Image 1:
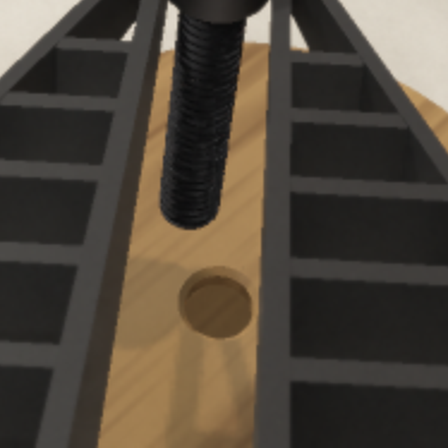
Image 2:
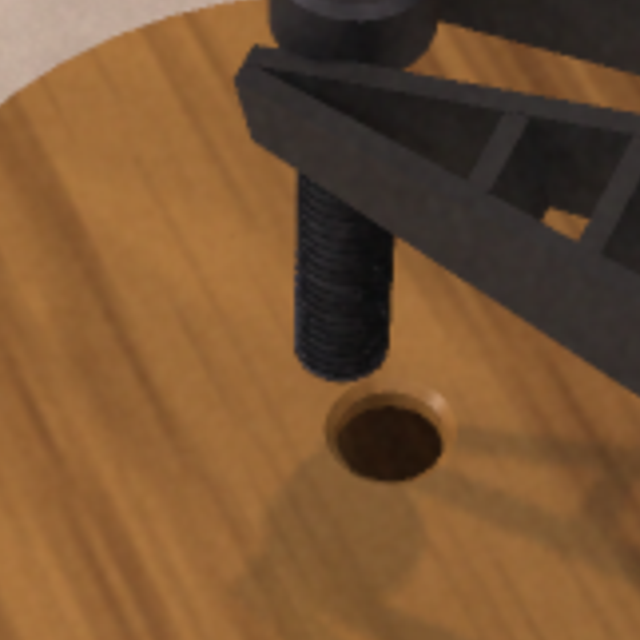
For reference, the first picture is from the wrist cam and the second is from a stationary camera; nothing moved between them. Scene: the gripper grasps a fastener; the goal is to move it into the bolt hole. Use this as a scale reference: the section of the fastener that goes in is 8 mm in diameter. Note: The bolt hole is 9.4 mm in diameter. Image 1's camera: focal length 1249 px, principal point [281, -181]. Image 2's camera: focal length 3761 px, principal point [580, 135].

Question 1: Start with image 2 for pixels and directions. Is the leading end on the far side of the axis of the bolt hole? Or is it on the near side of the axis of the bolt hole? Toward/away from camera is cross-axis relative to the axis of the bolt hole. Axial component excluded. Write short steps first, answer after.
Image 2: leading end at [341, 346], bolt hole at [390, 430]
Image 1: leading end at [189, 205], bolt hole at [219, 302]
Let g be the gap along the axis, d the offset away from image 2's camera, and s the offset to the right in image 2
s ≈ -4.4 mm
In image 2 it looks 6.5 mm out along the axis: 0.59 g + 0.81 d + 0.01 s = 6.5
In image 1 it looks -5.9 mm across the axis (right is positive): 0.89 d + 0.46 s = -5.9
Solving: g = 17.1 mm, d = -4.4 mm
=> near side

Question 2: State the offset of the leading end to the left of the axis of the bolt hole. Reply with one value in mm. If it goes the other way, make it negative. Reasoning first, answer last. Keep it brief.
Leading end at [341, 346], bolt hole at [390, 430]
Gap along the axis ≈ 17.2 mm
Pushed straight in, it lands at [336, 469]
Its miss has a component of 52.2 px left
Scale that way ≈ 11.8 px/mm
Offset = 52.2 / 11.8 = 4.4 mm
=> 4.4
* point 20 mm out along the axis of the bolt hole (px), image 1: [234, 211]
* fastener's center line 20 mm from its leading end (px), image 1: [202, 101]
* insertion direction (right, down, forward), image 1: [-0.12, 0.80, 0.59]
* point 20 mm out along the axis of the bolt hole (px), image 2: [398, 285]
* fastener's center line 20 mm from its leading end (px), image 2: [347, 189]
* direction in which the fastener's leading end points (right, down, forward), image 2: [-0.07, 0.65, 0.76]
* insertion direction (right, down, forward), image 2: [-0.07, 0.65, 0.76]
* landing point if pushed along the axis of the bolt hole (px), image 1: [179, 283]
